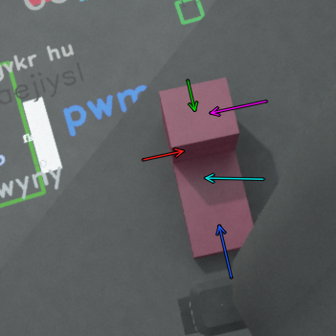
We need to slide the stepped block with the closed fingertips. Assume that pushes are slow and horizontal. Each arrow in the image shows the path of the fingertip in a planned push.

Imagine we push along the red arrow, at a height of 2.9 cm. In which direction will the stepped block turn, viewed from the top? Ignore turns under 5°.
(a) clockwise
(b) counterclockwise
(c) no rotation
c
